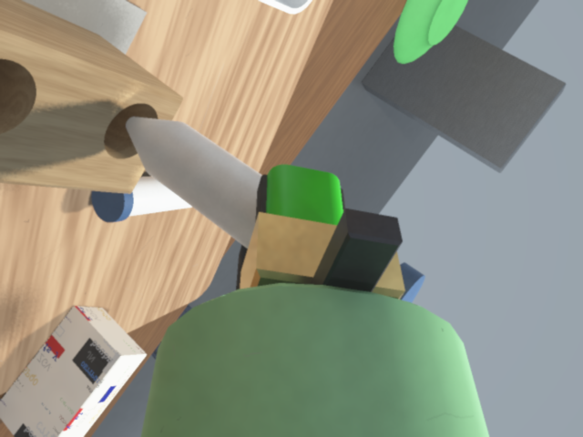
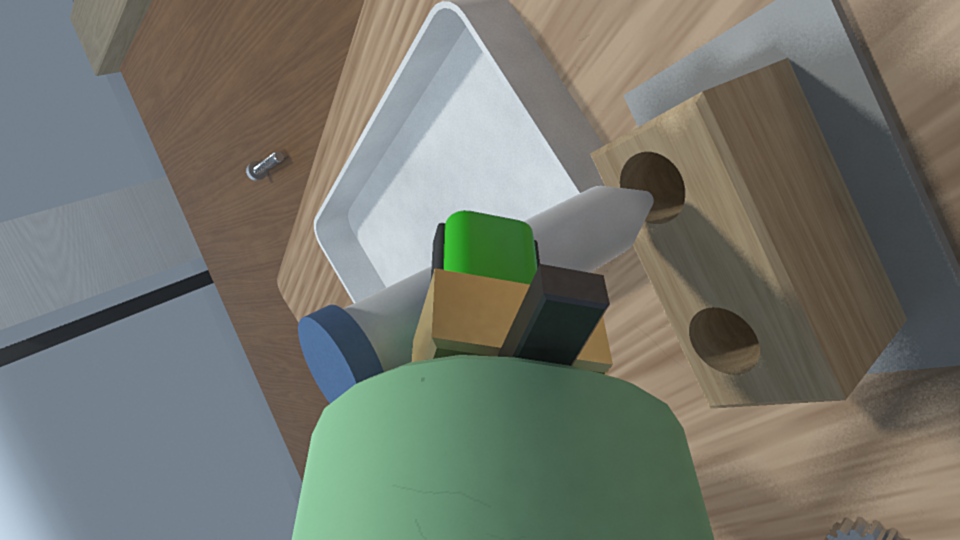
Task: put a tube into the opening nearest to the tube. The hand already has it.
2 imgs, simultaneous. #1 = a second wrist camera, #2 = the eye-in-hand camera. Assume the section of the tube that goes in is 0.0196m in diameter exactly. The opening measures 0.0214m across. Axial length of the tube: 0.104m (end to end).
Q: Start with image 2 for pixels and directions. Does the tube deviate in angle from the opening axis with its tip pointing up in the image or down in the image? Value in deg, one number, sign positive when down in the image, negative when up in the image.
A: 0
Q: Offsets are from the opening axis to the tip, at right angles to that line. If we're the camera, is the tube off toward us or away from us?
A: away from us
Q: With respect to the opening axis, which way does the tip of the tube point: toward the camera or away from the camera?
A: toward
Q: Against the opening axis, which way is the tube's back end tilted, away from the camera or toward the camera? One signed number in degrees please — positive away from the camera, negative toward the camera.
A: 3
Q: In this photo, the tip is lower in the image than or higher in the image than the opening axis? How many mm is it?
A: 2.0 mm lower
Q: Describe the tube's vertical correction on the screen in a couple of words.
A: Move it up
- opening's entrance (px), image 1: (132, 131)
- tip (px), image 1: (131, 123)
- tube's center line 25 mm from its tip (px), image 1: (184, 160)
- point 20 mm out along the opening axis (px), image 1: (171, 164)
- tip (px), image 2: (646, 199)
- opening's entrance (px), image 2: (651, 188)
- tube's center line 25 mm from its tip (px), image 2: (589, 229)
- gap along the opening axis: 0.3 mm
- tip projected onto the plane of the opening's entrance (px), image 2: (646, 198)
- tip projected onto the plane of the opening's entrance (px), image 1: (131, 123)
